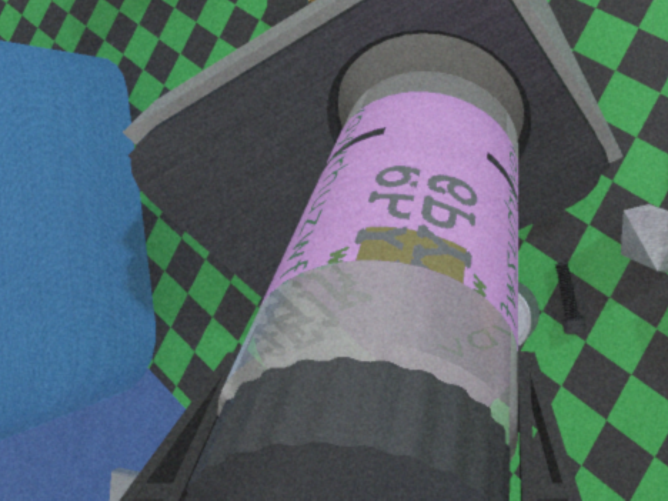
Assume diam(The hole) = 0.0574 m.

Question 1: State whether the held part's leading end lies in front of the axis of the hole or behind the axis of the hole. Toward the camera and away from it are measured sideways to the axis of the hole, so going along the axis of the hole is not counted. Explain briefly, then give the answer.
Leading end at (432, 142), hole at (429, 123)
Gap along the axis ≈ 1.9 mm
Pushed straight in, it lands at (433, 138)
Its miss has a component of 14.6 px away from the viewer
Scale that way ≈ 2.73 px/mm
Offset = 14.6 / 2.73 = 5.3 mm
Answer: Behind
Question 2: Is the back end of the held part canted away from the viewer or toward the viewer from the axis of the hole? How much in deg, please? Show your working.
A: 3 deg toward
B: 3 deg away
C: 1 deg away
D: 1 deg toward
If it were straight, the held part would be seen about 36° from end-on
It's seen about 37° from end-on
Its back end leans 37 - 36 = 1° away from the viewer, so its leading end points toward the viewer
Answer: C
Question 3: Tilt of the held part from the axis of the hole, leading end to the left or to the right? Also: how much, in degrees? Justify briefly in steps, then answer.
Leading end at (432, 142)
50 mm back along its center line: (403, 274)
If it were straight, that would be at (410, 270)
The difference has a component of 5.6 px to the left
At about 4.45 px/mm, that's 5.6 / 4.45 = 1.3 mm
Its back end leans asin(1.3 / 50) = 1° that way, so its leading end points to the right
Answer: Right, 1 deg
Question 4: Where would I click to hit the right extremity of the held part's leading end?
(509, 156)
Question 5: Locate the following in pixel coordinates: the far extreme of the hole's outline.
(416, 195)
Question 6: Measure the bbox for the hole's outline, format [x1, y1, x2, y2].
[333, 37, 523, 196]
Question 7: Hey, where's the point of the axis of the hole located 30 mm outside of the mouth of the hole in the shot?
(416, 188)
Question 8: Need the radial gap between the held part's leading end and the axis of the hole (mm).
5.7 mm
